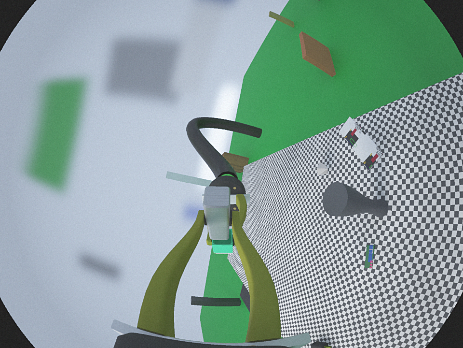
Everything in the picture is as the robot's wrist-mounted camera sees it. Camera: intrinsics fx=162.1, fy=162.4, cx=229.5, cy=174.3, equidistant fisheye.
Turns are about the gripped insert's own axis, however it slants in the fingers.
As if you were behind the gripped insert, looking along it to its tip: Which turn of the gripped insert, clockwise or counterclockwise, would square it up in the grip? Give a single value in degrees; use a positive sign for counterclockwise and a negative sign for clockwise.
0
